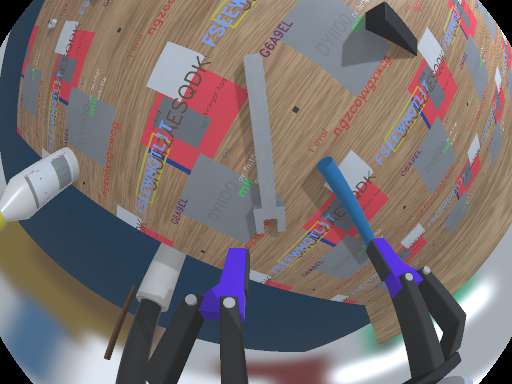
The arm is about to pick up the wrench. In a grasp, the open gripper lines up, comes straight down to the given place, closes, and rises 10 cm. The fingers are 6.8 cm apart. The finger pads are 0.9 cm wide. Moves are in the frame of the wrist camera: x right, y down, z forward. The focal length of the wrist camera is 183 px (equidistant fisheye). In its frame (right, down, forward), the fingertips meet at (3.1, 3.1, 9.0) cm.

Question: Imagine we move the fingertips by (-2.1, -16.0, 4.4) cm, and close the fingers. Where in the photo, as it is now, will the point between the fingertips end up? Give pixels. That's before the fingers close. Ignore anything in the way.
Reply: (266, 51)

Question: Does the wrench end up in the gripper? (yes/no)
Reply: no

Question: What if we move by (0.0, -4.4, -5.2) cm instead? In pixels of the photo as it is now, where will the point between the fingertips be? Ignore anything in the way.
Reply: (377, 143)

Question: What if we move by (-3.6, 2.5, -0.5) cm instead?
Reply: (246, 299)
